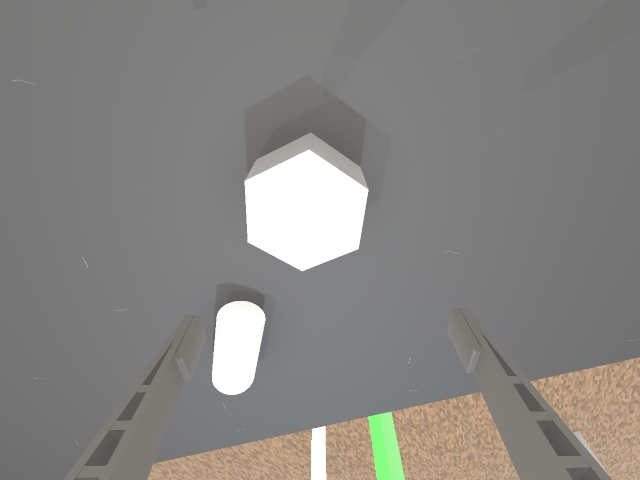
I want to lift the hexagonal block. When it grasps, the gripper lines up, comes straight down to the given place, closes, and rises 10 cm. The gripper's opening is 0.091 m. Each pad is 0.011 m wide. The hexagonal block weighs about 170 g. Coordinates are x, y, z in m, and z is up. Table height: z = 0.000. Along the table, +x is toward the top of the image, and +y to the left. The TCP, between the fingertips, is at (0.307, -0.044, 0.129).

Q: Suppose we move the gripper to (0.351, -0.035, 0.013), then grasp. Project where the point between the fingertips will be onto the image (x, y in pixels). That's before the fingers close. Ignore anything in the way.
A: (307, 130)

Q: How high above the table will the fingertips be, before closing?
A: 0.013 m

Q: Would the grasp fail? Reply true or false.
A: true

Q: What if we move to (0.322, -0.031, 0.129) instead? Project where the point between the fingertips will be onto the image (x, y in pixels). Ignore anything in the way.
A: (288, 292)

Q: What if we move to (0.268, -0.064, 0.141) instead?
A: (374, 414)

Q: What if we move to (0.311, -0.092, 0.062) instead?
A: (409, 225)
